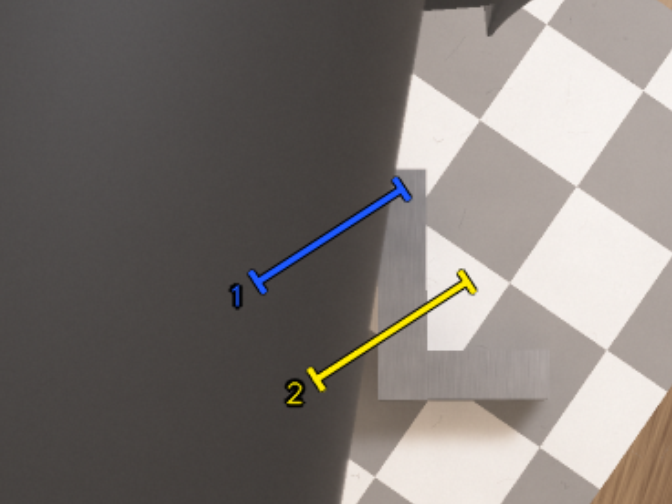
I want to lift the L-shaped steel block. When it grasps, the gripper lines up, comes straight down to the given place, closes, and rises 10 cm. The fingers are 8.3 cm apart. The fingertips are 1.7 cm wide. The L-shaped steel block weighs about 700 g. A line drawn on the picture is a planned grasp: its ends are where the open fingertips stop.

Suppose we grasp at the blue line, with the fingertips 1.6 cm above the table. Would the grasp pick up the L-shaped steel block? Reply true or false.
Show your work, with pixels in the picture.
Open fingertips: (257, 282) and (401, 189)
Way in: a finger hits the L-shaped steel block at (409, 197).
Answer: false
